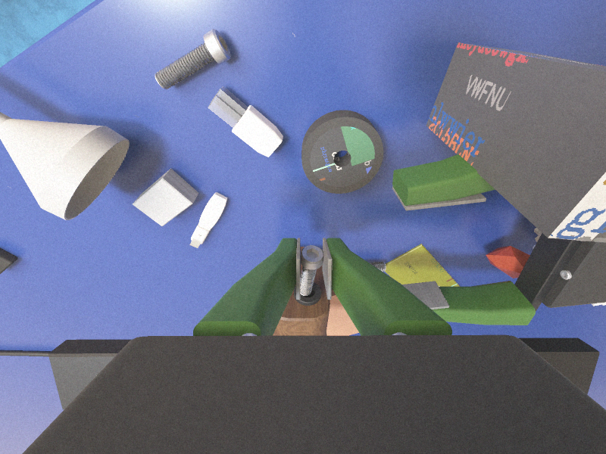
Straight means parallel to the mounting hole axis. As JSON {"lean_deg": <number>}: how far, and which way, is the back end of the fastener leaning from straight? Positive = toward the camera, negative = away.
{"lean_deg": 7}
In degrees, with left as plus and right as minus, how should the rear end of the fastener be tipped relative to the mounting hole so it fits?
+5°
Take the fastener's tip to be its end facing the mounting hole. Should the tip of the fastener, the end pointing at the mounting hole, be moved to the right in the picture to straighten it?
Yes
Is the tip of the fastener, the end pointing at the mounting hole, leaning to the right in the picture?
No
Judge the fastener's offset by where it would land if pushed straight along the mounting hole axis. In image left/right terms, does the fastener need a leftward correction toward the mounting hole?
No
